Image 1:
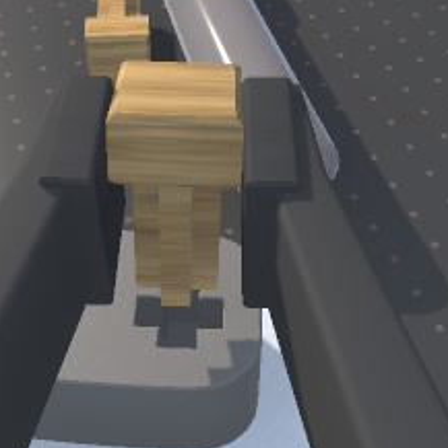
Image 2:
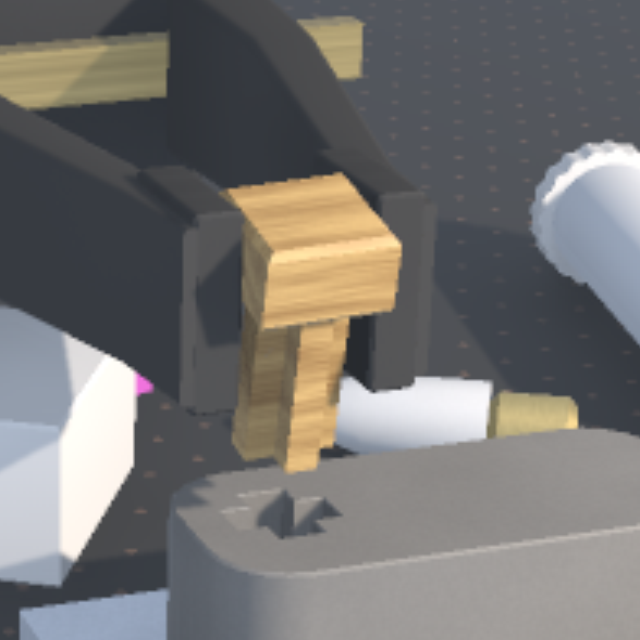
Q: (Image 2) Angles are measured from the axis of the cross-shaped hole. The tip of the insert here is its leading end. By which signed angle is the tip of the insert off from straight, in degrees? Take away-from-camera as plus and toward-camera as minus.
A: +12°

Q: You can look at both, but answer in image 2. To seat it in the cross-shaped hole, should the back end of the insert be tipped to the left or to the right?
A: left

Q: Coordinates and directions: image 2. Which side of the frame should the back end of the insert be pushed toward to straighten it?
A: Left

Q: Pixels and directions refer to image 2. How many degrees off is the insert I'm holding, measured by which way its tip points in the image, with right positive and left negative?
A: -3°
